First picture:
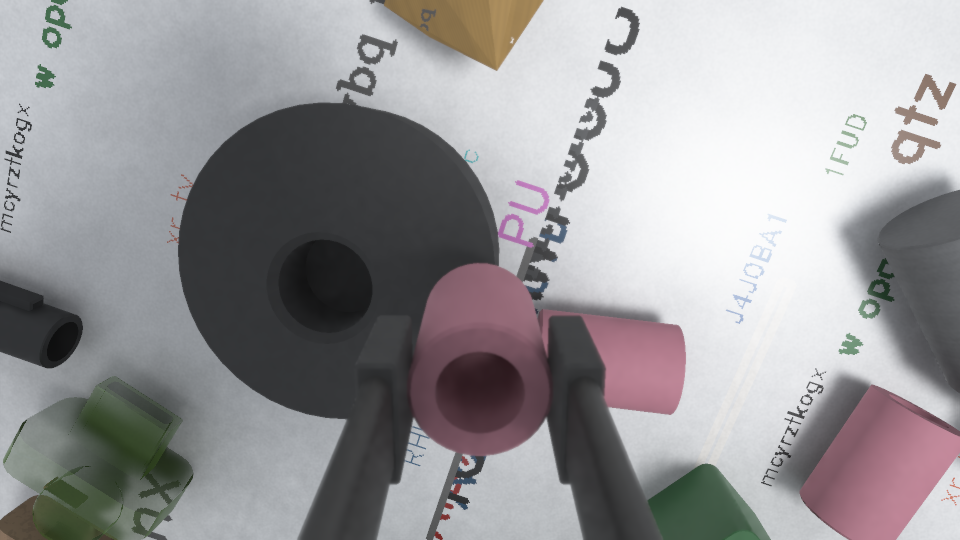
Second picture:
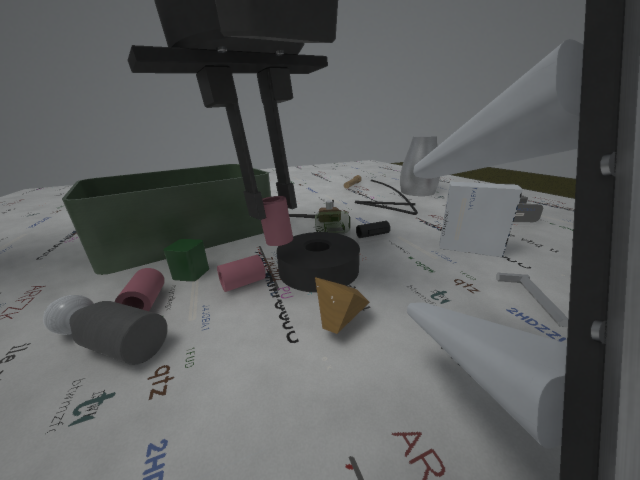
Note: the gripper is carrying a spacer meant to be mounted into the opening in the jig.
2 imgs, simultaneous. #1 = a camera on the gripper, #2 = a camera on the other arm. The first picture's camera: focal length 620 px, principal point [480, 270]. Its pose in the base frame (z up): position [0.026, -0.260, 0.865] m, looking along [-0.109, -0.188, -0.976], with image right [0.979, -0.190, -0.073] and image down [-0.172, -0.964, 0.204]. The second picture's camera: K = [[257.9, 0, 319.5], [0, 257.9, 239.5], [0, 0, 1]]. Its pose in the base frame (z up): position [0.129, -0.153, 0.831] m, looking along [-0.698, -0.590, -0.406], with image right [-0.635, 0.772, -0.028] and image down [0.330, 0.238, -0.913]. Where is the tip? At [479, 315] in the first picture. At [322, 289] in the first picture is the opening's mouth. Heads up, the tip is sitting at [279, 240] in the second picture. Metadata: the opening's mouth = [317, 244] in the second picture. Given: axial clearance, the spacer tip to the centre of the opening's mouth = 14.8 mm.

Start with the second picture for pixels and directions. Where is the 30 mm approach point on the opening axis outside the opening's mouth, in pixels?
[316, 211]
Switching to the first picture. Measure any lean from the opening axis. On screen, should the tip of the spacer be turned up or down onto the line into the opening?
down
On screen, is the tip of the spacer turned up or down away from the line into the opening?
up
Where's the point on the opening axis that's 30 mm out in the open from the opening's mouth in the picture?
[265, 330]
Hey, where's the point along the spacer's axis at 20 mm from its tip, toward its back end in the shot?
[479, 359]
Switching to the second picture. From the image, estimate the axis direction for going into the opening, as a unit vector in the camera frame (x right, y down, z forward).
[0.03, 0.91, 0.41]
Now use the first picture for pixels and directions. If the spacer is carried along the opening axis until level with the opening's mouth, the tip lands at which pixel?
[485, 296]
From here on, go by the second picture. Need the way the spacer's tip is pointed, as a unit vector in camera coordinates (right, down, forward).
[0.13, 0.91, 0.40]
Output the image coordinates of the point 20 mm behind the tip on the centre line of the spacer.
[274, 215]
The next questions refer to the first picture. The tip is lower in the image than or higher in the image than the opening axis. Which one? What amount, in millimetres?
1 mm lower
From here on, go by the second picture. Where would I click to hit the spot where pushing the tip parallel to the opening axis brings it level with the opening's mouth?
[281, 257]
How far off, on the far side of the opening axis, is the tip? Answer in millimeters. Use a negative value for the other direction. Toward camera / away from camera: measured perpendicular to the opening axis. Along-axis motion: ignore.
-19
